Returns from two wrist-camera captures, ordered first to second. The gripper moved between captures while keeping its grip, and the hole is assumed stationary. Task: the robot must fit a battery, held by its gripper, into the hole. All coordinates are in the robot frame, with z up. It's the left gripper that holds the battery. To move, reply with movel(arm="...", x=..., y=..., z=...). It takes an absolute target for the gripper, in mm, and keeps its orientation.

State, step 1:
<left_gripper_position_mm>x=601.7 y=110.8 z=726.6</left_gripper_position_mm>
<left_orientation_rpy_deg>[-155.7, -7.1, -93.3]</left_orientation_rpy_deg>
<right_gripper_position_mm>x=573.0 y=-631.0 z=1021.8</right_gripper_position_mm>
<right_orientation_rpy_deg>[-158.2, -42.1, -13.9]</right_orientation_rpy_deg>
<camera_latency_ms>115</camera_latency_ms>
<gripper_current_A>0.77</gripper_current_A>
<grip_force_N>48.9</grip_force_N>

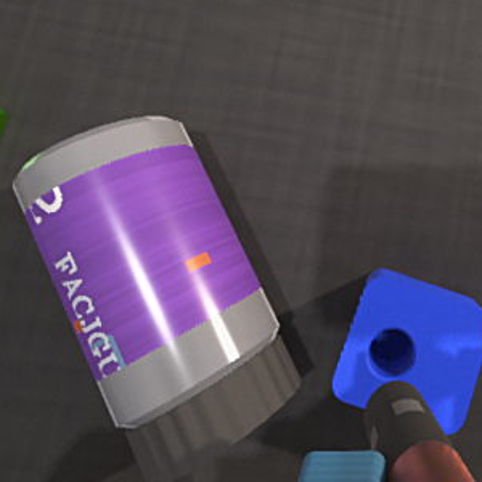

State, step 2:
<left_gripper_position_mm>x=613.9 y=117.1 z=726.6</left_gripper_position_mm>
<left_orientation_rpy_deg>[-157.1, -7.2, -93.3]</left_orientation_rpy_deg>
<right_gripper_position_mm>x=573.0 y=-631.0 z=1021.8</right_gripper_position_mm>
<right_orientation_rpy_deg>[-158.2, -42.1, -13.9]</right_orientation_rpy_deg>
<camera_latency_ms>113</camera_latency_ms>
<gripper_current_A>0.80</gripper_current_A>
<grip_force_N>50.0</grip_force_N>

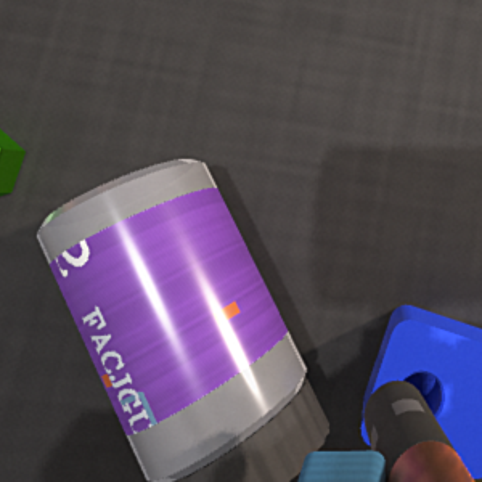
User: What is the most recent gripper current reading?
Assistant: 0.80 A
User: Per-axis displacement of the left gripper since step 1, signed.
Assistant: x=12.2 y=6.3 z=0.0
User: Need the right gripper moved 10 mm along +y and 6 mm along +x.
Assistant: movel(arm="right", x=579.0, y=-621.0, z=1021.8)
